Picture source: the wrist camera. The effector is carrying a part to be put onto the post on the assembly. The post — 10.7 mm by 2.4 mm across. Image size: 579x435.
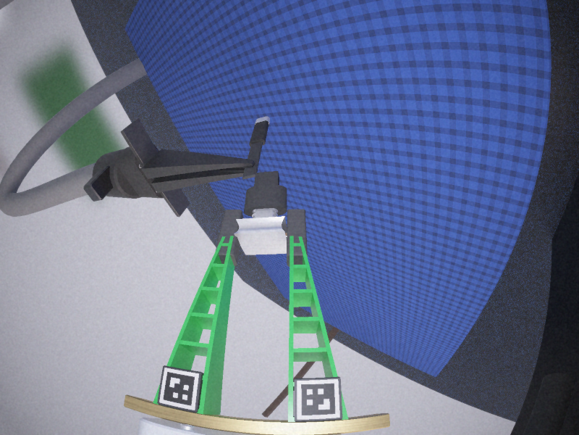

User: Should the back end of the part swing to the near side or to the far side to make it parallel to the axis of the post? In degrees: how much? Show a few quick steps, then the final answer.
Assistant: If it were straight, the part would be seen about 36° from end-on
It's seen about 47° from end-on
Its back end leans 47 - 36 = 11° to the far side, so its leading end points to the near side
Answer: near side, 11°

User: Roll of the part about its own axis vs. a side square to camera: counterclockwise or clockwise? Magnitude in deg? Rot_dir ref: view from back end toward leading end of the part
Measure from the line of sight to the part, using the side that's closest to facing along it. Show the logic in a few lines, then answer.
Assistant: Across its leading end, its midline runs from (256, 176) to (278, 174)
Square to the camera, that would run from (256, 174) to (278, 176)
So it's rolled about 12° counterclockwise
Answer: counterclockwise, 12°

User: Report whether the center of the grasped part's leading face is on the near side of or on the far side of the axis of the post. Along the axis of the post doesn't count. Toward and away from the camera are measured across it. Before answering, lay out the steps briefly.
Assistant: Leading end at (267, 175), post at (249, 177)
Gap along the axis ≈ 1.8 mm
Pushed straight on, it lands at (267, 173)
Its miss has a component of 6.8 px to the near side
Scale that way ≈ 1.14 px/mm
Offset = 6.8 / 1.14 = 6.0 mm
Answer: near side

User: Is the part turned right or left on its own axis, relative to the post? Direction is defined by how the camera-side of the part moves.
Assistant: right

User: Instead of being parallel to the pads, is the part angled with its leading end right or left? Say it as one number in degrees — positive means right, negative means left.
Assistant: 0

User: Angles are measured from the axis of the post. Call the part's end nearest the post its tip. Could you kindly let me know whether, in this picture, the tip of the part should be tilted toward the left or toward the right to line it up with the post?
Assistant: The tip should be tilted toward the right.

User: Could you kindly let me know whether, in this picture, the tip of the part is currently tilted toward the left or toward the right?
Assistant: The tip is tilted toward the left.

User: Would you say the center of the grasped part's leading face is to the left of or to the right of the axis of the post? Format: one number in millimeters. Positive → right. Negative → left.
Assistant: 12.5

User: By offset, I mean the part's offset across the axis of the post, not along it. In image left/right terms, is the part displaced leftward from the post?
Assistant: No

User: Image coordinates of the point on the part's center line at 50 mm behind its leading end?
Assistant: (263, 238)

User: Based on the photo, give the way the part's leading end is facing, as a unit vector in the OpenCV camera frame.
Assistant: [0.00, -0.83, 0.55]

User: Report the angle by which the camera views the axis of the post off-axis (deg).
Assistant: 37°

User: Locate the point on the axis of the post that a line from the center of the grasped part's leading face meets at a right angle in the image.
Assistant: (248, 178)

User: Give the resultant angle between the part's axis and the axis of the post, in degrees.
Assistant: 11°
